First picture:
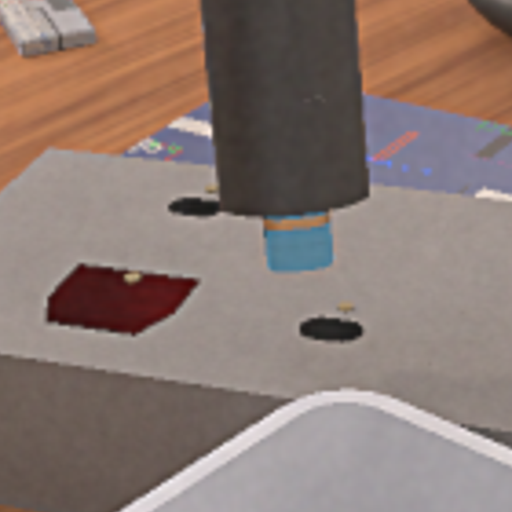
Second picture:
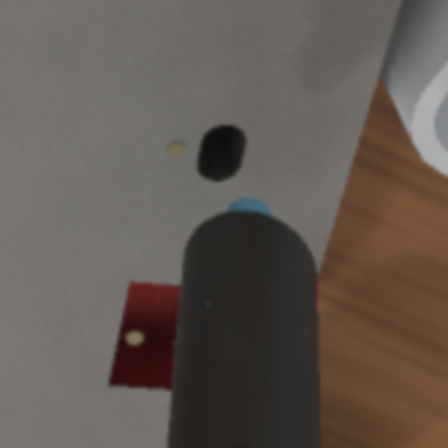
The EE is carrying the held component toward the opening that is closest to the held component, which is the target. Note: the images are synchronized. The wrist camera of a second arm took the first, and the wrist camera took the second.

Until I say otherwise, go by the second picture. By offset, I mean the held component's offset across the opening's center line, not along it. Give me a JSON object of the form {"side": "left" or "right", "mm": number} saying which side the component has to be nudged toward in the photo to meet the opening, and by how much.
{"side": "left", "mm": 1}
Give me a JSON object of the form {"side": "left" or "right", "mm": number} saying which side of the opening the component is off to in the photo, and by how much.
{"side": "right", "mm": 1}
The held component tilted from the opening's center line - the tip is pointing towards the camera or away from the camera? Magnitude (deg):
towards, 1.4 deg
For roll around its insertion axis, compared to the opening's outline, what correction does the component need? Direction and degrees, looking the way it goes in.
Clockwise 24.0°
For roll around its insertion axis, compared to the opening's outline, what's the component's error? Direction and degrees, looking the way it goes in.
Counterclockwise 24.0°
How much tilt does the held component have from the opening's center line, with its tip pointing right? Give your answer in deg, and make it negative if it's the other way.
11.5
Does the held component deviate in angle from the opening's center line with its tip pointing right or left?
right
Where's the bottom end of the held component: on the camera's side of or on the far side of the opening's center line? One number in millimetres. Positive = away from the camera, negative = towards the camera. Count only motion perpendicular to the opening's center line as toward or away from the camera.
3
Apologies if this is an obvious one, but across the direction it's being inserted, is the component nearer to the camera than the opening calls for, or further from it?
further
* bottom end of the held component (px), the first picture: (300, 265)
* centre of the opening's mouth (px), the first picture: (331, 329)
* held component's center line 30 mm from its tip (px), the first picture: (279, 18)
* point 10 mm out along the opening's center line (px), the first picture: (327, 258)
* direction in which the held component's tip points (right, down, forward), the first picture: [0.05, 0.93, 0.36]
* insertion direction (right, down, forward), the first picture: [-0.01, 0.85, 0.53]
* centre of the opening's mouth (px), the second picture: (221, 153)
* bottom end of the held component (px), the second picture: (251, 222)
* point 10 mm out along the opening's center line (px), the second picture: (235, 202)
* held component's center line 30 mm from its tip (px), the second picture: (244, 425)
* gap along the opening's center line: 10 mm
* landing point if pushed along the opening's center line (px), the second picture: (236, 172)
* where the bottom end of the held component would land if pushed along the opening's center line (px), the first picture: (305, 336)
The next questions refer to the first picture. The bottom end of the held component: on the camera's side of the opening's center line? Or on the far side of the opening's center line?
camera's side
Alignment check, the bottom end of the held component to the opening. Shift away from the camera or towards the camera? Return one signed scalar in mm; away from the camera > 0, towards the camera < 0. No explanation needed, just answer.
1
